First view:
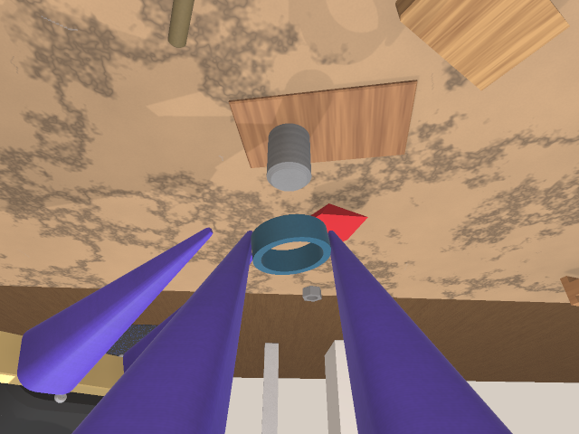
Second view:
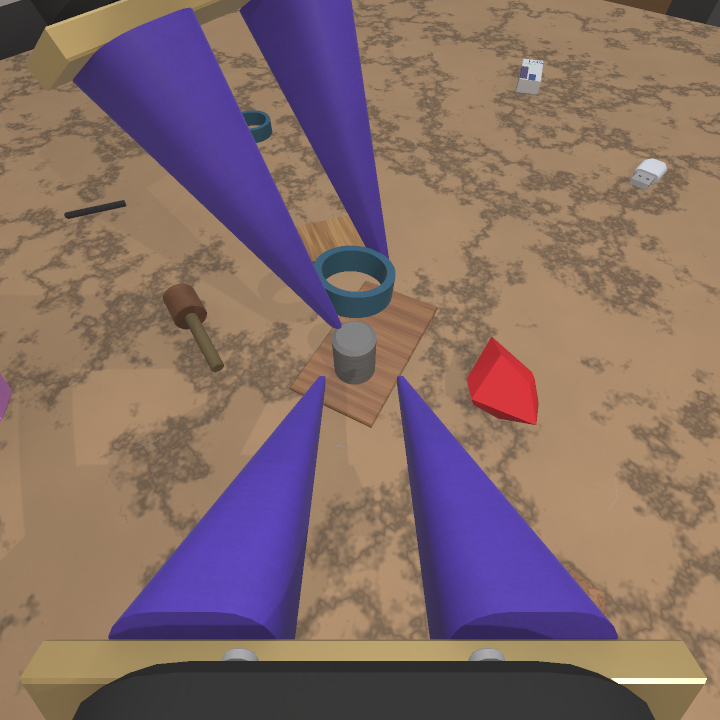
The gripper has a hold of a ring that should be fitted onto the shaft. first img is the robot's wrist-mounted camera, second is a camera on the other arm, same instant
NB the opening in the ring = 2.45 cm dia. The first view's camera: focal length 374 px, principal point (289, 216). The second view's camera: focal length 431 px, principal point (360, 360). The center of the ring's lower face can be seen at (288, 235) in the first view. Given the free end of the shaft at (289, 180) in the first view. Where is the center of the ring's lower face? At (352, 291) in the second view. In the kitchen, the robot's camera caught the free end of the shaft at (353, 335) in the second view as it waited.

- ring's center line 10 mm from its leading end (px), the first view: (292, 257)
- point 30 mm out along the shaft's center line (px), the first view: (288, 238)
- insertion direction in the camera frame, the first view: [0.00, -0.83, 0.55]
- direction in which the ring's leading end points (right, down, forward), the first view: [-0.13, -0.83, 0.55]
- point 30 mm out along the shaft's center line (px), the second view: (352, 288)
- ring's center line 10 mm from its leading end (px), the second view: (354, 270)
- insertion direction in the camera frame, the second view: [0.00, 0.56, 0.83]
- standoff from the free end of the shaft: 28.4 mm
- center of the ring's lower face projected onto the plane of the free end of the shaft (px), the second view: (353, 335)
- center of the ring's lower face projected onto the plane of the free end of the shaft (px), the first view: (289, 180)

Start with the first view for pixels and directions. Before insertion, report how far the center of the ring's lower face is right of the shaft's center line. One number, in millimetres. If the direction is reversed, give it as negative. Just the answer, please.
0.0

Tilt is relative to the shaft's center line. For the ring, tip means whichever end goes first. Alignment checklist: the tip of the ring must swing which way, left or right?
right

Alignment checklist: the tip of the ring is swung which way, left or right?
left

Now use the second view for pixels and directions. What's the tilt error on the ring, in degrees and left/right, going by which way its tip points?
5° left

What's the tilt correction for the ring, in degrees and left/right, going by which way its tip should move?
5° right
